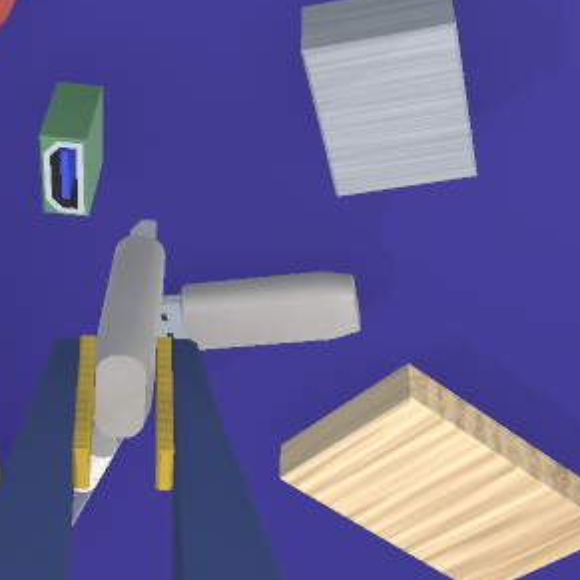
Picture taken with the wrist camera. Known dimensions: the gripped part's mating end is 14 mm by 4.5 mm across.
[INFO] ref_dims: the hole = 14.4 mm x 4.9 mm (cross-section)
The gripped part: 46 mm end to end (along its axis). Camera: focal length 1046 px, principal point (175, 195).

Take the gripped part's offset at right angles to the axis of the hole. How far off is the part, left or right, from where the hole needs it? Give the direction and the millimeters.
17 mm right
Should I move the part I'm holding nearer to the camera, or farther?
I should move it nearer.
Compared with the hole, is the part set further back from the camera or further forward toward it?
Further back
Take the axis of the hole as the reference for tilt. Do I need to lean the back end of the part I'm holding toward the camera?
No.
